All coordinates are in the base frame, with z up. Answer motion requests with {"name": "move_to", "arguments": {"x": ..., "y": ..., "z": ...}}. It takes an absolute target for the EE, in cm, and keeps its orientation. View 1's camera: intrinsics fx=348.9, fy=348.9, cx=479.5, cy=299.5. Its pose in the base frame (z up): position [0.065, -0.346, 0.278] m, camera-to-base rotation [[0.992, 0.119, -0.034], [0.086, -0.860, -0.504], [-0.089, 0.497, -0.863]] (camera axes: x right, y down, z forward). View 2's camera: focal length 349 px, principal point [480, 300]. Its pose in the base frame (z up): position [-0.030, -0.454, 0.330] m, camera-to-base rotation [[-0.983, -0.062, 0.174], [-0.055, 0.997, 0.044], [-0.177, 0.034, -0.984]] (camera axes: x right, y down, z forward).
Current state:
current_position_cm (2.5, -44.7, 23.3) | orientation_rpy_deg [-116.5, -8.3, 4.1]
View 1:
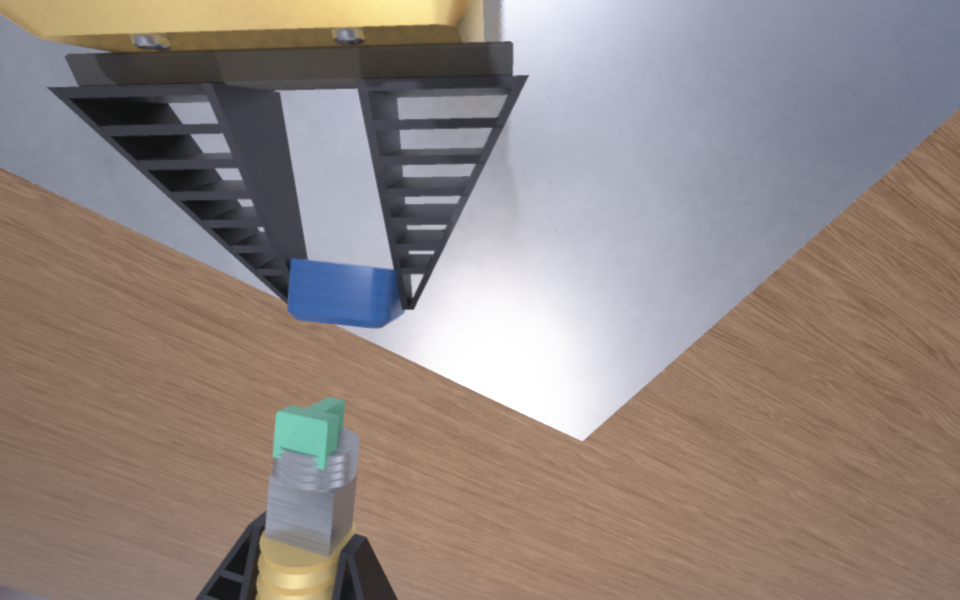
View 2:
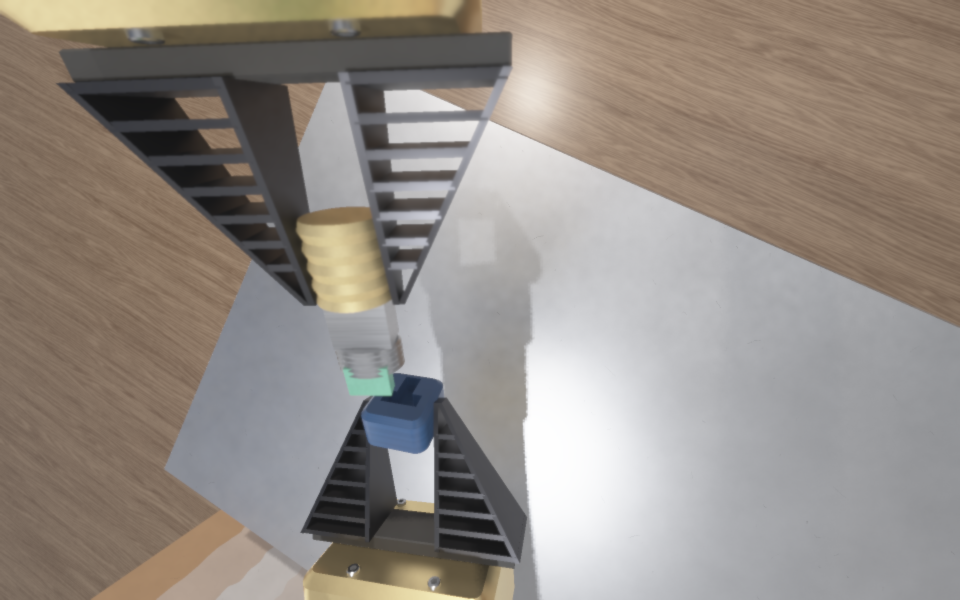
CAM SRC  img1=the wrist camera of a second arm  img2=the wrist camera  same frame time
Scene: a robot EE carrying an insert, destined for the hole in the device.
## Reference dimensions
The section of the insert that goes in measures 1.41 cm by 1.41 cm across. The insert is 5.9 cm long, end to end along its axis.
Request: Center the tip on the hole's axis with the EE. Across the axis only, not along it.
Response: {"name": "move_to", "arguments": {"x": 2.4, "y": -45.5, "z": 21.6}}
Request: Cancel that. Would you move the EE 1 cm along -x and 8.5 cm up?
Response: {"name": "move_to", "arguments": {"x": 1.5, "y": -44.7, "z": 31.8}}
